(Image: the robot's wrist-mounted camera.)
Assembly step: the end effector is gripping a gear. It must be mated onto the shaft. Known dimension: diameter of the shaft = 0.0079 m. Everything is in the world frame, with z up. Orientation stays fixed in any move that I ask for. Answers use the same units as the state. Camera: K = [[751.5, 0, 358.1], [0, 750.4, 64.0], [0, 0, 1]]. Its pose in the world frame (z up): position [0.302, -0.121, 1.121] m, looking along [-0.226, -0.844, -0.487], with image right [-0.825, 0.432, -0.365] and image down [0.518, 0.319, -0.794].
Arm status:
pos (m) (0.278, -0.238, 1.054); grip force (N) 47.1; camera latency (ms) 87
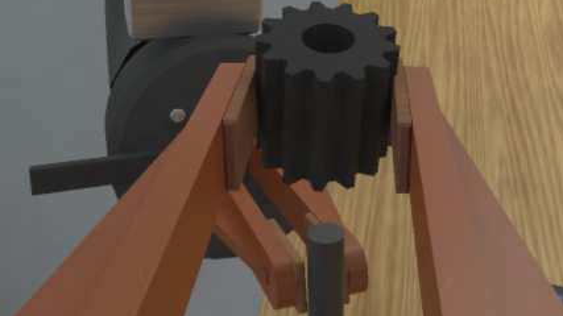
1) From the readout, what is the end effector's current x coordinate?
0.278 m
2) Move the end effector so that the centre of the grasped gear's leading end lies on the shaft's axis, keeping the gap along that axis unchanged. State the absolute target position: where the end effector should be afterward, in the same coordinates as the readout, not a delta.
(0.274, -0.246, 1.052)
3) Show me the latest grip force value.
47.1 N
